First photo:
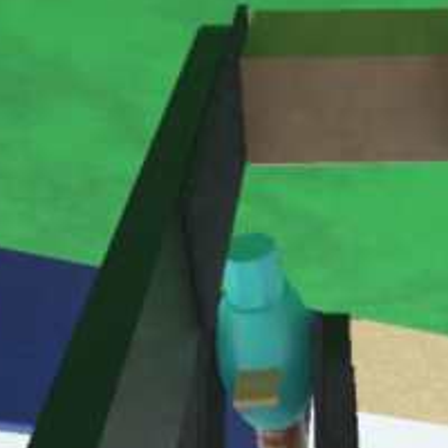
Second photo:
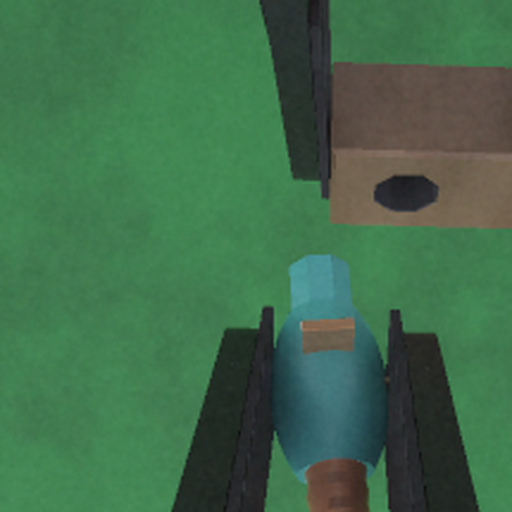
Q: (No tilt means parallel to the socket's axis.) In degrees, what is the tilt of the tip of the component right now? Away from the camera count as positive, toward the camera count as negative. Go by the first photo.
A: +3°
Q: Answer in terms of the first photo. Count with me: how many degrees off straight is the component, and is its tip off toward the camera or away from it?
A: 3 degrees, away from the camera.
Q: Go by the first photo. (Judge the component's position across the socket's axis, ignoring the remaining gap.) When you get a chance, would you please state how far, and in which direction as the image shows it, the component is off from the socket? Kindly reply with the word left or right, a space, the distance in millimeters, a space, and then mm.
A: left 13.2 mm
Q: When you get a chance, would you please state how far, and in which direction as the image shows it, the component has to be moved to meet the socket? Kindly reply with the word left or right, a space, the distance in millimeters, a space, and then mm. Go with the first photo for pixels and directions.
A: right 13.2 mm
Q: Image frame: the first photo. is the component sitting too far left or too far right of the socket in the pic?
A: too far left
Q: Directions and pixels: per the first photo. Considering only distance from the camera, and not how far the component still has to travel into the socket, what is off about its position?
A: It is too close to the camera
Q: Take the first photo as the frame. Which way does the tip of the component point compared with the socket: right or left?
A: Left
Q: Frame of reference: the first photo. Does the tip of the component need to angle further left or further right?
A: Further right
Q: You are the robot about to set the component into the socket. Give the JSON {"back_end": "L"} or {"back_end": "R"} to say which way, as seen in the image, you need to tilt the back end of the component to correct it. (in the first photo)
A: {"back_end": "L"}
